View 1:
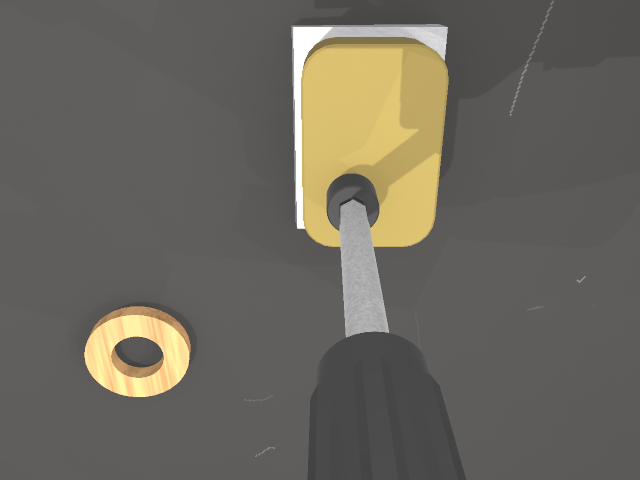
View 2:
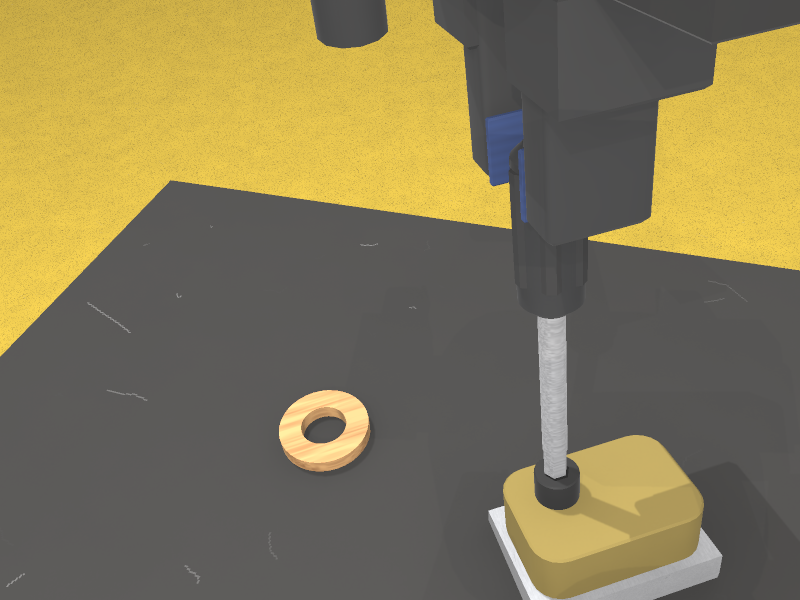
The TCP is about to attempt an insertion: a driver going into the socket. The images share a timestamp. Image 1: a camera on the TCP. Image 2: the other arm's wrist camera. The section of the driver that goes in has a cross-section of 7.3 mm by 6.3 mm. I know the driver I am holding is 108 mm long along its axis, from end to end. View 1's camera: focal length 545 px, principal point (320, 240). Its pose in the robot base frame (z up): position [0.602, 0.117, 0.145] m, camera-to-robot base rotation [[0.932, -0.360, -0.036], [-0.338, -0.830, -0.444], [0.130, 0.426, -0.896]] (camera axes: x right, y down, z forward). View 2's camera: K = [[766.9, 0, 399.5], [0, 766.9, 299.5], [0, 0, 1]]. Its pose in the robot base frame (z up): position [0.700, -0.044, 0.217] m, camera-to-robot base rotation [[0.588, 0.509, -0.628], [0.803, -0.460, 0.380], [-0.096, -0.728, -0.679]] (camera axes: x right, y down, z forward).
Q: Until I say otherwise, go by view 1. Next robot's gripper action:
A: It's lined up and straight, so push it straight in.
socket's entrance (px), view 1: (353, 210)
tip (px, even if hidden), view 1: (352, 212)
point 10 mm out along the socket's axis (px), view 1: (355, 226)
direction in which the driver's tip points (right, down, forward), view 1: [0.01, -0.43, 0.90]
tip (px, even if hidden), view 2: (555, 470)
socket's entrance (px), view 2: (556, 470)
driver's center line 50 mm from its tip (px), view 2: (552, 342)
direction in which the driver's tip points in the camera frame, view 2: [0.13, 0.81, 0.57]
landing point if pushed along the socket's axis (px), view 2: (555, 470)
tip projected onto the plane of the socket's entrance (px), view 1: (352, 211)
